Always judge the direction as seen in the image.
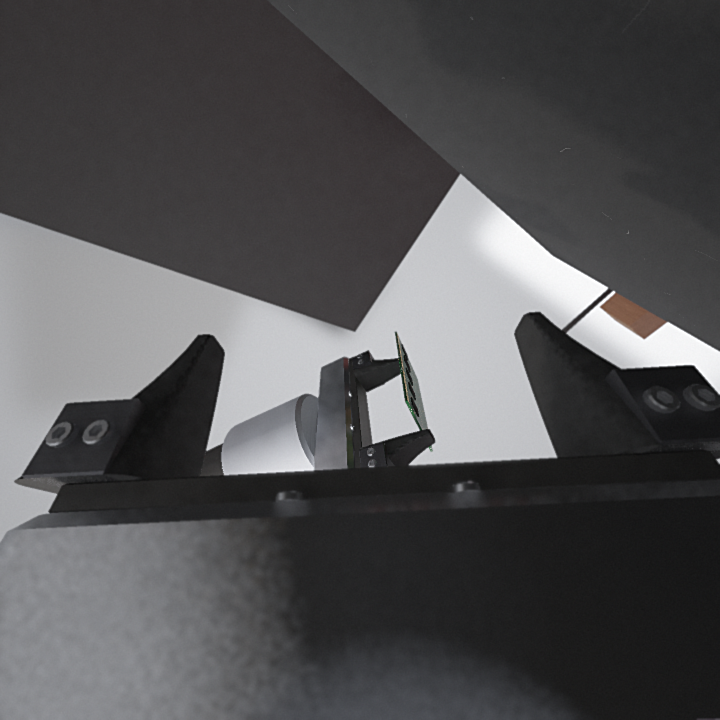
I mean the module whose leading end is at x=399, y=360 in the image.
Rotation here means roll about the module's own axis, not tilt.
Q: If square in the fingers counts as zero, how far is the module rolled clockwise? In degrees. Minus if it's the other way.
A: 5
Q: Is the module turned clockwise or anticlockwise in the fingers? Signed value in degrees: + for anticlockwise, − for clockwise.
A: -5
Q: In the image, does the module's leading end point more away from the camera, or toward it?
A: Toward
